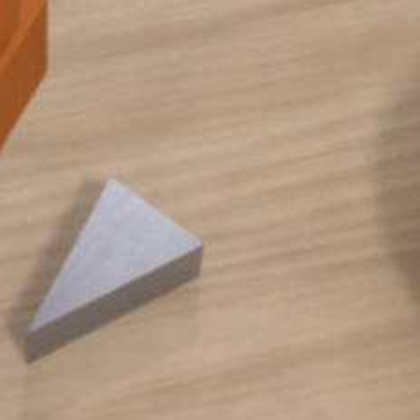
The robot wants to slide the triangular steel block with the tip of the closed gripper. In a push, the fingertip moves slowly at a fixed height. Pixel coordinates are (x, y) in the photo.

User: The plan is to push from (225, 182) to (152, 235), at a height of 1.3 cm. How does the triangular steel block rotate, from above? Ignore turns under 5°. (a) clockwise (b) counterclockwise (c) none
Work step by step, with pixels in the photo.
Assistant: In the photo, it goes mostly left.
The center of mass is at (113, 266). Projected to the push's height, it's at (114, 261).
The push's line passes through the center of mass.
Pushing left, through the center of mass, slides it with almost no turn.
Answer: c
